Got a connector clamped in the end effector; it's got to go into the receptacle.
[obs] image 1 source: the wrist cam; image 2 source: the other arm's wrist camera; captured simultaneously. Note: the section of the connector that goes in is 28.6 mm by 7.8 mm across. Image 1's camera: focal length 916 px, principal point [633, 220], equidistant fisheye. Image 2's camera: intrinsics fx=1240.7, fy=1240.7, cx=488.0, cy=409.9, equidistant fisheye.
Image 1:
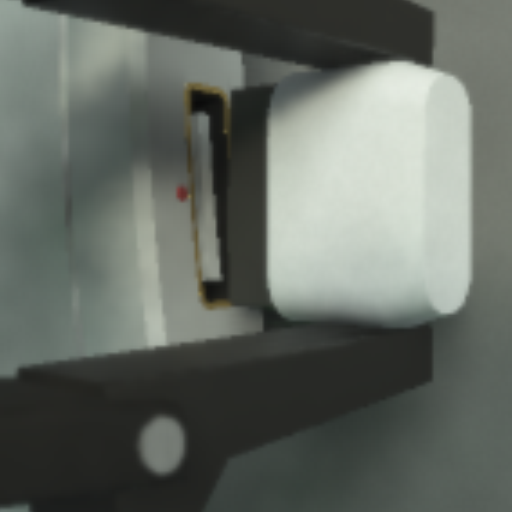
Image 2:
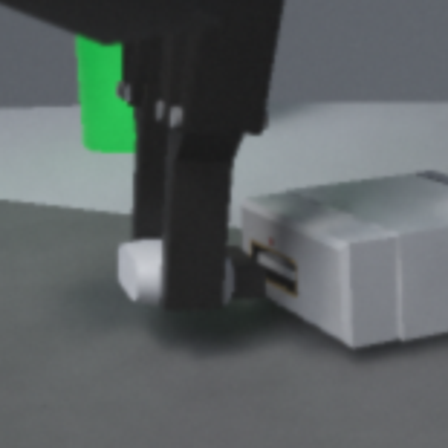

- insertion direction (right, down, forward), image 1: [-0.97, 0.12, 0.22]
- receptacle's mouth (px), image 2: [273, 267]
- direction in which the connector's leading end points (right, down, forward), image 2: [0.89, -0.05, 0.45]
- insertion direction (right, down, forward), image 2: [0.84, -0.20, 0.51]
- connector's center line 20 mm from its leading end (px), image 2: [174, 271]
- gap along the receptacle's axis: 5.8 mm
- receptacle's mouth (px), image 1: [212, 195]
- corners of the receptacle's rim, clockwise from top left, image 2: [250, 241], [295, 263], [297, 295], [252, 270]
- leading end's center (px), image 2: [250, 270]
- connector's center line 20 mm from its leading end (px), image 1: [363, 195]
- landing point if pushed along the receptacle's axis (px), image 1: [214, 203]
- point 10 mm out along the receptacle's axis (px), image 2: [237, 273]
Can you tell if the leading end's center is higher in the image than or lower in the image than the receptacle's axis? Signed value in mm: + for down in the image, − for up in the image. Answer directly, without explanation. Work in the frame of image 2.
-0.1
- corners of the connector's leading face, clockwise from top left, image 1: [229, 87], [268, 94], [267, 302], [227, 306]
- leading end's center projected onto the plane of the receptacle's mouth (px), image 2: [271, 267]
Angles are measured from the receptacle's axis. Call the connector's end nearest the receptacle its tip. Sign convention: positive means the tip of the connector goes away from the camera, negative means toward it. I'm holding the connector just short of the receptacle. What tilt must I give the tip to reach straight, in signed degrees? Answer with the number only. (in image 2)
5
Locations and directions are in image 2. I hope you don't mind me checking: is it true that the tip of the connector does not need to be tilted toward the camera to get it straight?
Yes
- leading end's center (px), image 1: [246, 197]
